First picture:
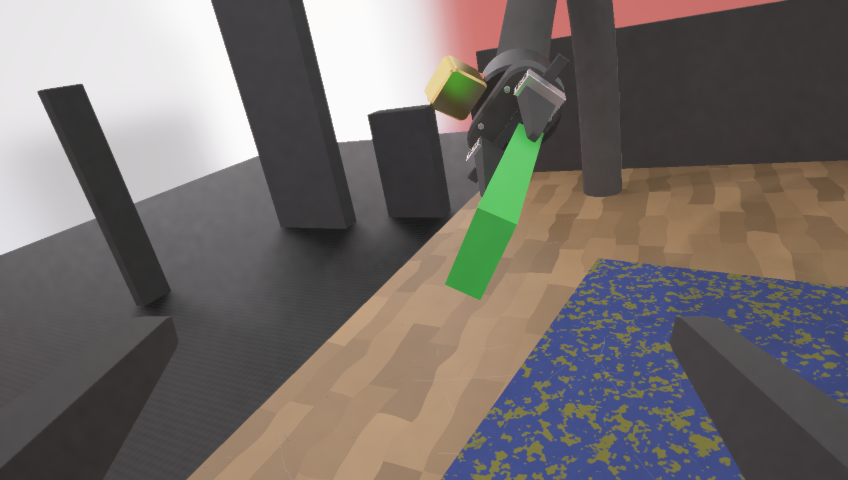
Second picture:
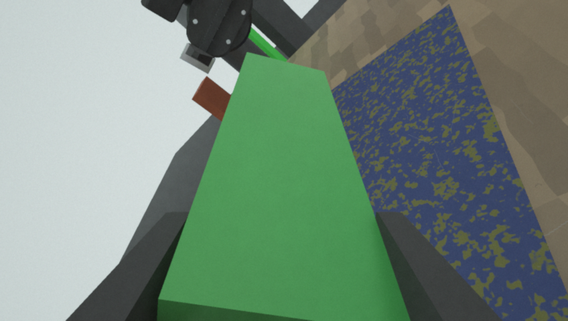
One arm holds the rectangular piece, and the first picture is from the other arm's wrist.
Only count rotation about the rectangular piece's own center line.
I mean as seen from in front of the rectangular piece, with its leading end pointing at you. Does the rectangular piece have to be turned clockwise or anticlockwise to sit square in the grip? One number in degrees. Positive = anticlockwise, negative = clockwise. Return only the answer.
-14

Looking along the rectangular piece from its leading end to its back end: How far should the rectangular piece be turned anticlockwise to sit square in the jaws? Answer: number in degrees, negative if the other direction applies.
-14
